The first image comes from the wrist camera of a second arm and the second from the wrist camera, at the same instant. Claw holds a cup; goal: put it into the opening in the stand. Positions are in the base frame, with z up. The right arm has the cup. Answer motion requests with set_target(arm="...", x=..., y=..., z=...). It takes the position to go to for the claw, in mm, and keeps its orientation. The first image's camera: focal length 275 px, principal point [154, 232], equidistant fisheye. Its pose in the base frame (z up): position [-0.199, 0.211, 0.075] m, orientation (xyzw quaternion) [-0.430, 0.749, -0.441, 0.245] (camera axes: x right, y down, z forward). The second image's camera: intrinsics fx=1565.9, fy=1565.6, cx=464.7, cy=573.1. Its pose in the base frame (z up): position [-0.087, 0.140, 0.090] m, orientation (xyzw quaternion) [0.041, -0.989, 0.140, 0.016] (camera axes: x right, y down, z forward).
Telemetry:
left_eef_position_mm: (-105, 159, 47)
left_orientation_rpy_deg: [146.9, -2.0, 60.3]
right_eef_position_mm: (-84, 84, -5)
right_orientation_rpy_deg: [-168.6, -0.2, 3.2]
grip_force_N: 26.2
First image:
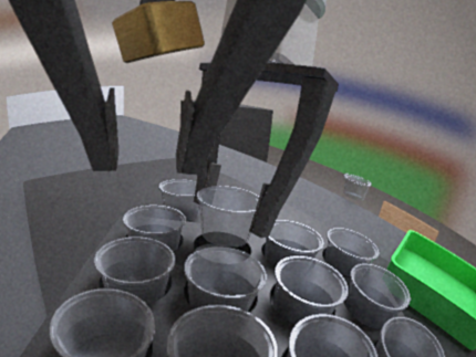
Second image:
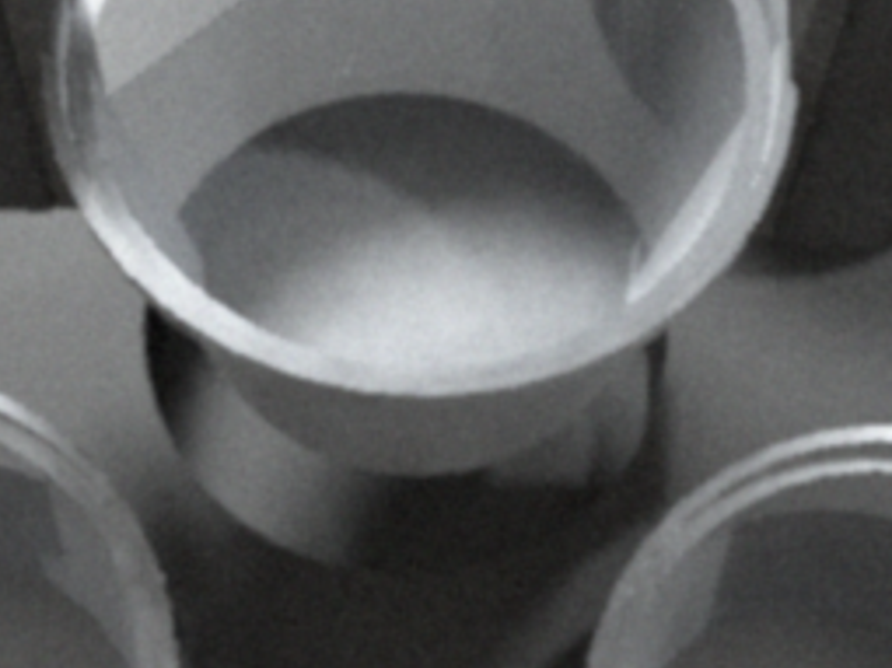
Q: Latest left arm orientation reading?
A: [146.9, -2.0, 60.3]
